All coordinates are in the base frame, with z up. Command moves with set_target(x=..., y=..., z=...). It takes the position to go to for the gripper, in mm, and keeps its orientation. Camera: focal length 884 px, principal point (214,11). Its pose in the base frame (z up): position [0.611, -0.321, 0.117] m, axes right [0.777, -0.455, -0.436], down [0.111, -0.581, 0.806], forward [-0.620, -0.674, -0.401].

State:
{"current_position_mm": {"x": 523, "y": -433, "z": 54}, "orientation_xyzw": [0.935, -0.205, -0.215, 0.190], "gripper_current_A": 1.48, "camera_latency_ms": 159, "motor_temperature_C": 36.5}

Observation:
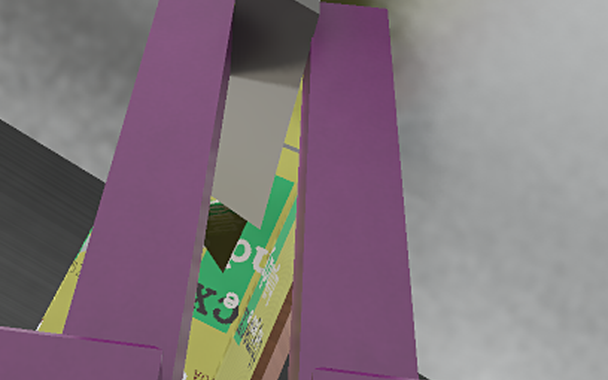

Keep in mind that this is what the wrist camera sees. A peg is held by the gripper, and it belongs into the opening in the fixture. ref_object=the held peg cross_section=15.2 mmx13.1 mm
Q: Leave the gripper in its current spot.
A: set_target(x=523, y=-433, z=54)

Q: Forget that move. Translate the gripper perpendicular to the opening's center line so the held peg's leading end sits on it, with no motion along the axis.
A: set_target(x=520, y=-432, z=60)
